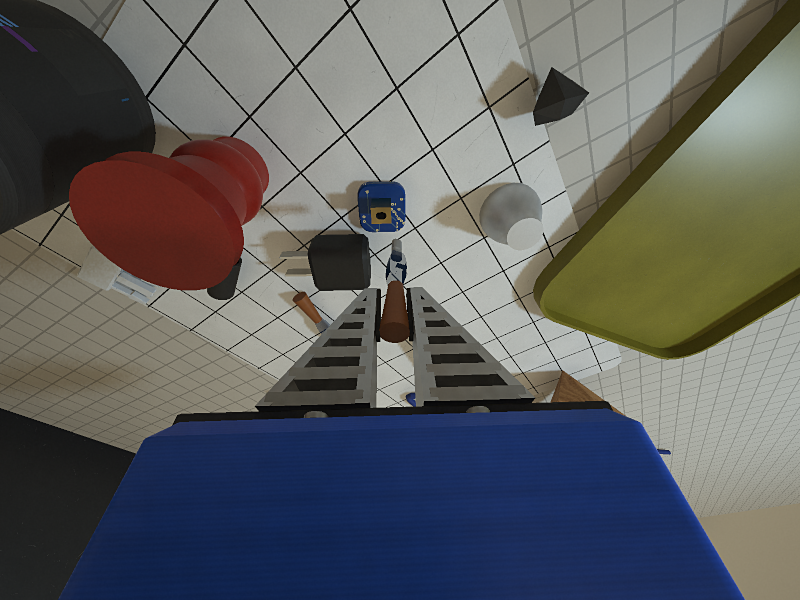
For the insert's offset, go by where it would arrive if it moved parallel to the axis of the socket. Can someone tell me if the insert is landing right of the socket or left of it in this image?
It's landing right of it.
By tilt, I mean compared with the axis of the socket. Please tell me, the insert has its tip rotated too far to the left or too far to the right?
Too far to the right.
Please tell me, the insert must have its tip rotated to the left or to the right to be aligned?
To the left.
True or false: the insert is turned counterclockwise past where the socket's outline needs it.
False
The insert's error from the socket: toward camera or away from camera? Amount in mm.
Away from camera, 5.0 mm.
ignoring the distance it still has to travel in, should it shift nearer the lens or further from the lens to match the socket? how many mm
nearer the lens, 5.0 mm
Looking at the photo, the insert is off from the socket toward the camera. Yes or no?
No
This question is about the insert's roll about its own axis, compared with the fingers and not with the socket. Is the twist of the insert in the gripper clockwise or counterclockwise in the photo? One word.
clockwise
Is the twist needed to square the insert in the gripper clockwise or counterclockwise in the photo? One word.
counterclockwise
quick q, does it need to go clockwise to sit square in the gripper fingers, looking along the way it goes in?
no
